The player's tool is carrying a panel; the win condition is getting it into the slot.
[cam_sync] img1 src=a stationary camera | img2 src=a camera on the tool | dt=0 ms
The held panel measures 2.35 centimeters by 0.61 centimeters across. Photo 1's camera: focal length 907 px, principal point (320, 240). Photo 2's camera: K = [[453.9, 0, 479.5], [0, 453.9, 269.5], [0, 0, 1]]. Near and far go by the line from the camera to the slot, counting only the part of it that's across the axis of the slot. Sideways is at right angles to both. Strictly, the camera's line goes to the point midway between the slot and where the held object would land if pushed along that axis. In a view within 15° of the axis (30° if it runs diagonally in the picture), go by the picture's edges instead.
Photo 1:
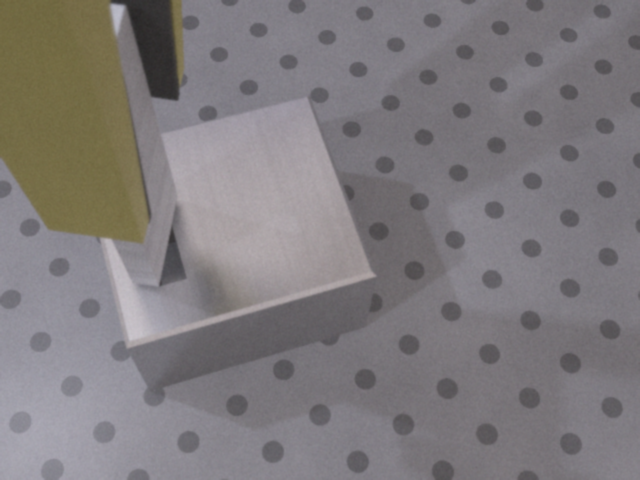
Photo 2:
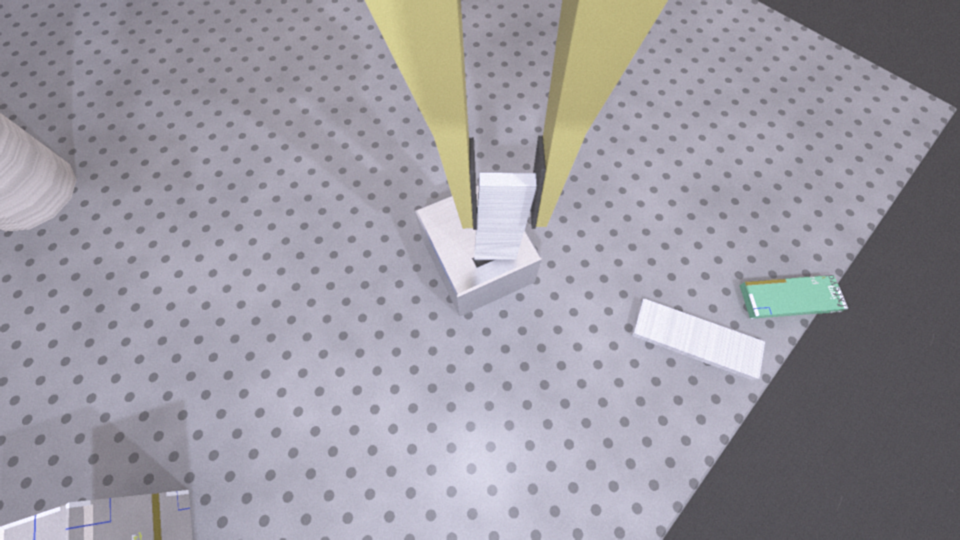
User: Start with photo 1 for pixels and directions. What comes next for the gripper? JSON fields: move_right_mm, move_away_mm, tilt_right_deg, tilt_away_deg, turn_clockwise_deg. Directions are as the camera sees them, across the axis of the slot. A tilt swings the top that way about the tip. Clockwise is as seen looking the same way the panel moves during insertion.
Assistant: {"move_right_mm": 1.2, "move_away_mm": 0.6, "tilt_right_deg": 1, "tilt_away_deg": 2, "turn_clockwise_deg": -25}
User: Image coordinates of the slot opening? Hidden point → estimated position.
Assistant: (160, 237)
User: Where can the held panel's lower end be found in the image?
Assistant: (155, 238)
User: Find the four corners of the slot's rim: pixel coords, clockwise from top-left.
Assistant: (135, 198), (162, 191), (187, 278), (158, 286)
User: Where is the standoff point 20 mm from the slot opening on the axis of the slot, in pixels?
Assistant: (148, 199)
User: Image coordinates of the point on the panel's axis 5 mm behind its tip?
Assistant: (152, 230)
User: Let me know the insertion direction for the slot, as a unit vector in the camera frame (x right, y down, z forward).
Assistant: [-0.03, 0.42, 0.91]
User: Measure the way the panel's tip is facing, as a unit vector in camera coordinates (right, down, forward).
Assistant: [-0.03, 0.38, 0.92]
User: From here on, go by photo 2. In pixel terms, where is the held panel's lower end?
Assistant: (495, 254)
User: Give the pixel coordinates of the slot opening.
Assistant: (493, 254)
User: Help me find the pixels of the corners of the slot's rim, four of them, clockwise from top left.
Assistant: (471, 258), (509, 241), (514, 251), (476, 268)
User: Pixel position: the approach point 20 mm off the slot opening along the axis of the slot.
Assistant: (494, 238)
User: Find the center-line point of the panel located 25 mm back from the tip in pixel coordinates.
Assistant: (498, 234)
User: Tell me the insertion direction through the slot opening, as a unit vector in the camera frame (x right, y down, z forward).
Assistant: [0.00, 0.39, 0.92]
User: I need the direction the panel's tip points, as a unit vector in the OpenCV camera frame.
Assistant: [-0.04, 0.39, 0.92]
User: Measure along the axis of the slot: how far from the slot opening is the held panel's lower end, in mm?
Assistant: 1.7 mm
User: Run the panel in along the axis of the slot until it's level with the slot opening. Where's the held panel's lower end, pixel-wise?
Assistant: (495, 256)
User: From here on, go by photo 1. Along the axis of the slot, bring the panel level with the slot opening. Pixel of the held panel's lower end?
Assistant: (156, 241)
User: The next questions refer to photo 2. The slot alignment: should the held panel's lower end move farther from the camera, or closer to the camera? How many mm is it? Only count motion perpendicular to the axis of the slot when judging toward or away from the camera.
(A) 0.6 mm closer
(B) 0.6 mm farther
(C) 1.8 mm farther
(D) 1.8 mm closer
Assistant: B
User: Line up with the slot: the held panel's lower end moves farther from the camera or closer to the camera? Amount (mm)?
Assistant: 0.6 mm farther
